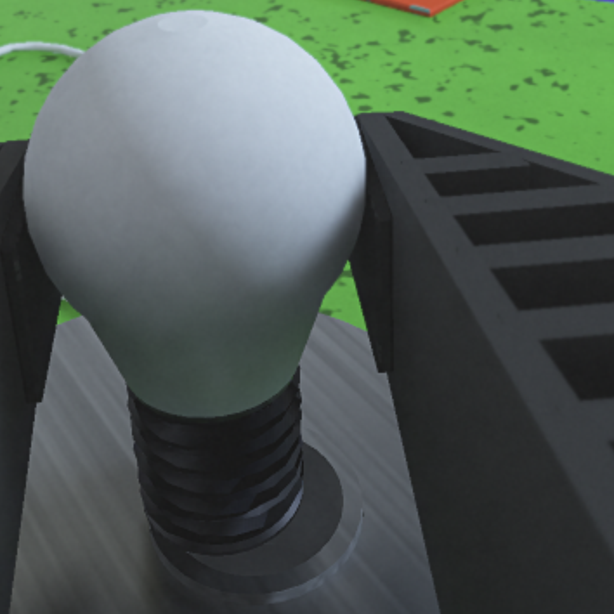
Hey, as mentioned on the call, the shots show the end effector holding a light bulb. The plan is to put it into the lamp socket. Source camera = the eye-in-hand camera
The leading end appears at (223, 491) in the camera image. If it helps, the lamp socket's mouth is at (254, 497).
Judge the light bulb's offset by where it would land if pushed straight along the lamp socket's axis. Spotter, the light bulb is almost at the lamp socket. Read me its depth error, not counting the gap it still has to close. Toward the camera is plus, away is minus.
-0.6 mm
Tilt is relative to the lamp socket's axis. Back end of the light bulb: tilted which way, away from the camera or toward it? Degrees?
Away from the camera, 1.8°
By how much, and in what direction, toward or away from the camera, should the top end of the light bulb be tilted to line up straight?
1.8° toward the camera
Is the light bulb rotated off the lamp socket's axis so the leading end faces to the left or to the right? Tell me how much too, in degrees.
0.5° right
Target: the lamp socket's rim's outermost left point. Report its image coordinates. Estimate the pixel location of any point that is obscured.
(166, 505)
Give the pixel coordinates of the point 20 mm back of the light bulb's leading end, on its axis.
(205, 289)
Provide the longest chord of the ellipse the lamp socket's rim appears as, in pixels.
176
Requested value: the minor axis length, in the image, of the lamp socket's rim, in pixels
143
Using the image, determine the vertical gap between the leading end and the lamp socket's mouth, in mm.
0.4
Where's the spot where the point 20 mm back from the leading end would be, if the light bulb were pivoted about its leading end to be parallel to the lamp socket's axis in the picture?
(208, 294)
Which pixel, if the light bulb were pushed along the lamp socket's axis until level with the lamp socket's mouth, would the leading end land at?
(223, 494)
